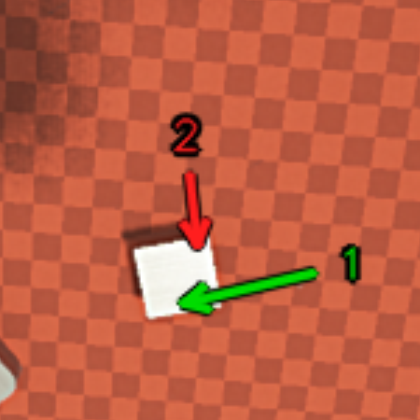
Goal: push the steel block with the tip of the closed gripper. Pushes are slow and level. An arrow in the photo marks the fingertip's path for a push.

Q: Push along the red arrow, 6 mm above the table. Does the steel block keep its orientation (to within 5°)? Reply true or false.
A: false
